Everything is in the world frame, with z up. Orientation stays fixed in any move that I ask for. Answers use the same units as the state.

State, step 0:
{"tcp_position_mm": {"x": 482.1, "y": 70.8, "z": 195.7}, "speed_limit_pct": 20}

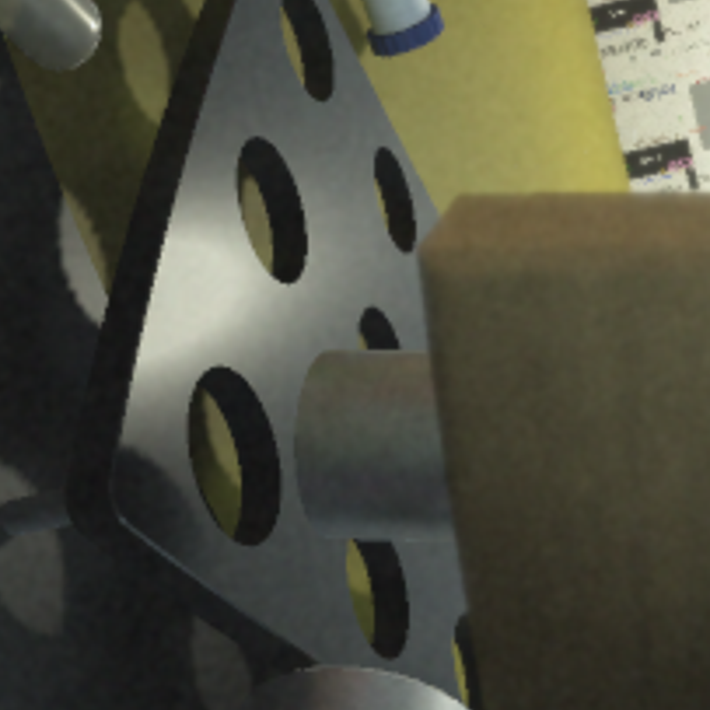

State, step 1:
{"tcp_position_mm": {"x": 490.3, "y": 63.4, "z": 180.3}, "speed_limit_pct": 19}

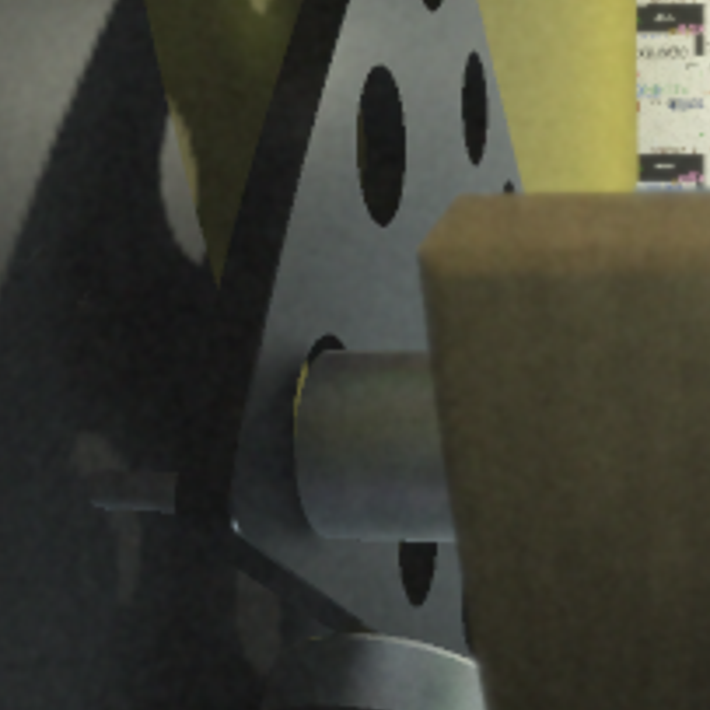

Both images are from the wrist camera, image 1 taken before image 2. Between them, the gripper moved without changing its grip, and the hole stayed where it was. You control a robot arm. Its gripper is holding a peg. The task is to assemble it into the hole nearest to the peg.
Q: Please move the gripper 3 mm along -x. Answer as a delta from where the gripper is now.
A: {"x": -3.0, "y": 0.0, "z": 0.0}
